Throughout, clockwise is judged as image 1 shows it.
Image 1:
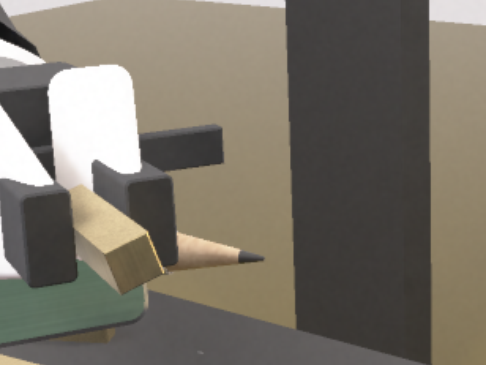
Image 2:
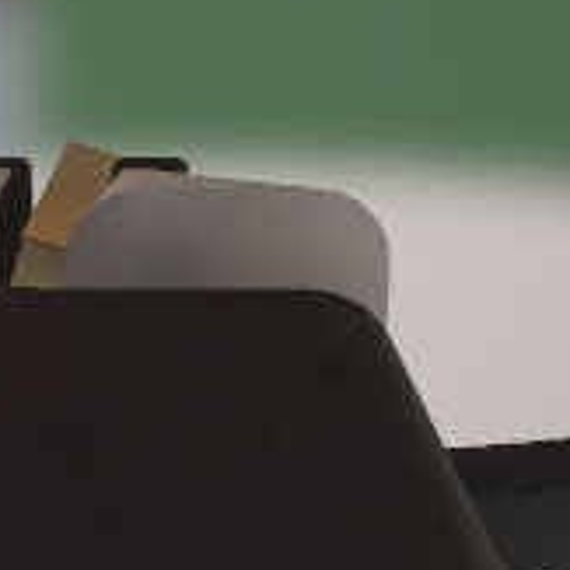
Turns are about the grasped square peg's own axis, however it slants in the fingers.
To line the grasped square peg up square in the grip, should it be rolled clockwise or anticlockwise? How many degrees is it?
clockwise, 18°
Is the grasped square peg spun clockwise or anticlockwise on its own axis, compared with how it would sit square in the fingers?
anticlockwise
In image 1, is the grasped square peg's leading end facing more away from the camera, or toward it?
toward
